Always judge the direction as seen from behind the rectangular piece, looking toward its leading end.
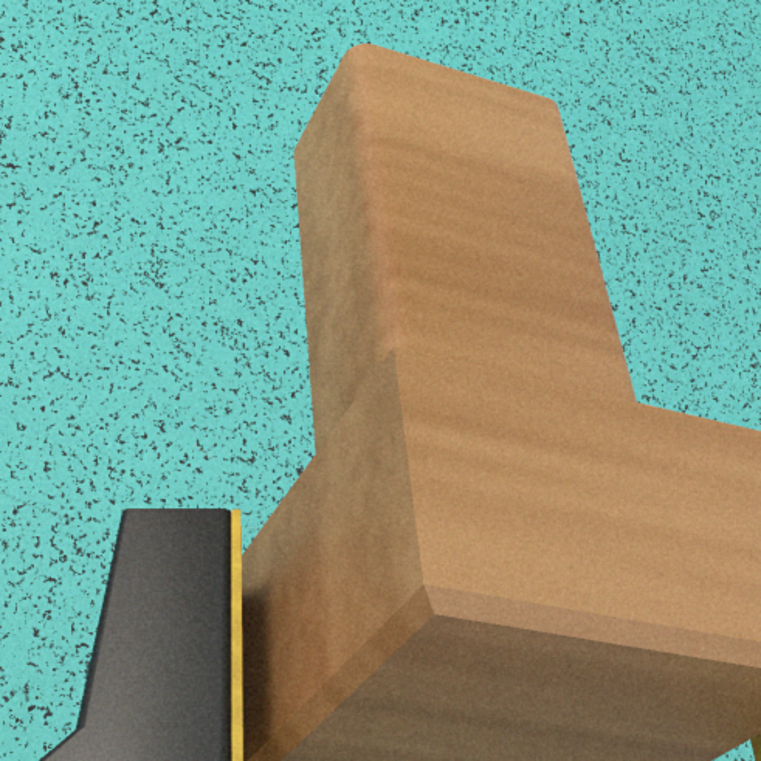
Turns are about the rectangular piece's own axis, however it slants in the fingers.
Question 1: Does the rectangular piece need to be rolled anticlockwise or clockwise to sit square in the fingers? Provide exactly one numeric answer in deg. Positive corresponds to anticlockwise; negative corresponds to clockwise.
+20
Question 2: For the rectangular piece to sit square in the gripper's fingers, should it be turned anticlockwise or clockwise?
anticlockwise
